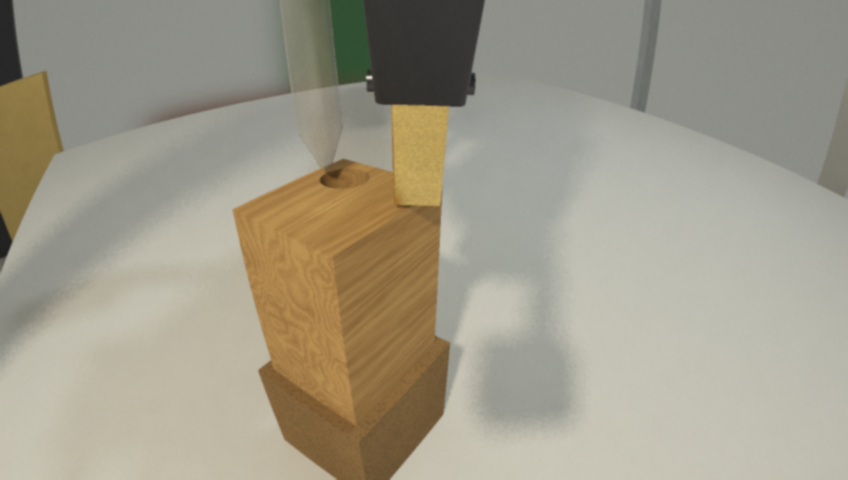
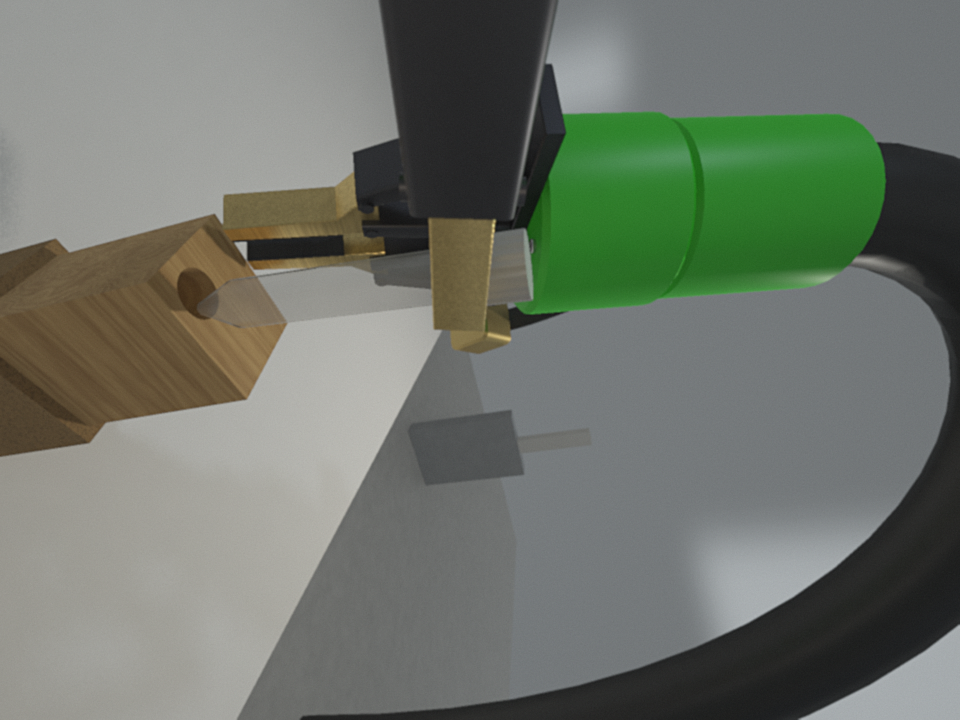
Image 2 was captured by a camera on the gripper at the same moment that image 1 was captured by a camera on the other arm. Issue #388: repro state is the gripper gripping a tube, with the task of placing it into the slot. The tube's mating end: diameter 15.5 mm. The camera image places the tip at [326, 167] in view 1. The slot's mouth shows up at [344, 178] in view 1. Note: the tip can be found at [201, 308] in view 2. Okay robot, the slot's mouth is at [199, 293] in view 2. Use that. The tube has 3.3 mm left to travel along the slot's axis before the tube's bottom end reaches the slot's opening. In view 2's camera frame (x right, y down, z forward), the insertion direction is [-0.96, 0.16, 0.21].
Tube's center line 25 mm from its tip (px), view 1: [316, 97]
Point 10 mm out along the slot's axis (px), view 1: [343, 150]
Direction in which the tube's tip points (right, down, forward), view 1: [0.05, 0.85, 0.52]
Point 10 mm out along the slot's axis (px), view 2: [224, 288]
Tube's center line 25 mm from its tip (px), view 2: [269, 299]
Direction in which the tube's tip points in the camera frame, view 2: [-0.97, 0.09, 0.23]
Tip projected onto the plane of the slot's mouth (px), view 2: [193, 310]
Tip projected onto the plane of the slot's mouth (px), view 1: [327, 175]
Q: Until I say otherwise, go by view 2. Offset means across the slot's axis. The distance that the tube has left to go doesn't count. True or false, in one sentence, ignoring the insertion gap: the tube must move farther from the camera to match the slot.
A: True, it must move farther from the camera.
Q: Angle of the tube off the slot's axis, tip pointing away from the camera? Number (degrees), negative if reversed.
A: 2
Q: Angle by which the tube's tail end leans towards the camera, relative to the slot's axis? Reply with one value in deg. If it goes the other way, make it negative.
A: 2
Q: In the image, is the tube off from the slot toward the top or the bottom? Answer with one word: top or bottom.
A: bottom
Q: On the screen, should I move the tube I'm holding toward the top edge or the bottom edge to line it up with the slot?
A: top
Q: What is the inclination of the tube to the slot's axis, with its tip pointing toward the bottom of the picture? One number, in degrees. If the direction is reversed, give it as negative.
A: -4
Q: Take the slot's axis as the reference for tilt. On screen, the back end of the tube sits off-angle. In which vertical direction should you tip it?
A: Up
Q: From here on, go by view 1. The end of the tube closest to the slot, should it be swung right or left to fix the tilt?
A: It should be swung left.
